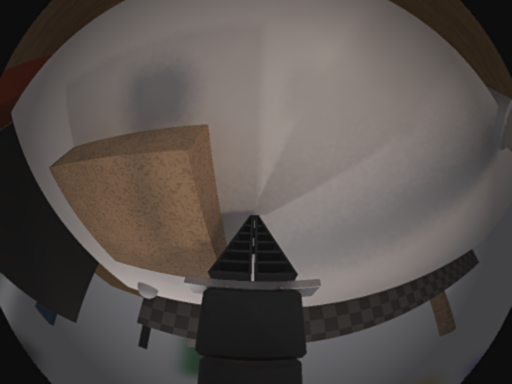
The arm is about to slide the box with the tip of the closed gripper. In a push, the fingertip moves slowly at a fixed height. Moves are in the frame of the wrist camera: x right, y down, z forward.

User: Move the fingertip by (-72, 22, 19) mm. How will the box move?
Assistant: It slides, and turns clockwise by about 15° (seen from above).

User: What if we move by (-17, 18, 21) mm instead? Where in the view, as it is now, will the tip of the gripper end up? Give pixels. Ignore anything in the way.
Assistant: (238, 235)

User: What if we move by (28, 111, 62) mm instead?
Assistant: (274, 290)
